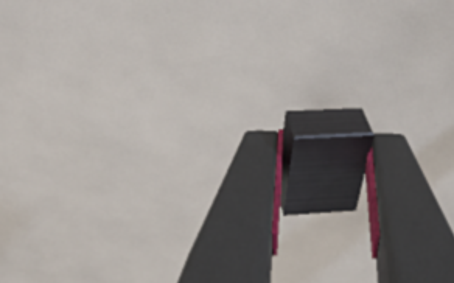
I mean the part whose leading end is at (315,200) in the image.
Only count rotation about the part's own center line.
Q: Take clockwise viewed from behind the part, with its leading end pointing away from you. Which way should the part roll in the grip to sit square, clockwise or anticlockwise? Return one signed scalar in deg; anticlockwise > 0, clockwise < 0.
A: -13
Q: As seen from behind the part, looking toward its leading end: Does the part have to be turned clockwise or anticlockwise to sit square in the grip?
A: Clockwise
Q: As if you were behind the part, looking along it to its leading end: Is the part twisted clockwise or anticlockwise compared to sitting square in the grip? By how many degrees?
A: Anticlockwise, 13°
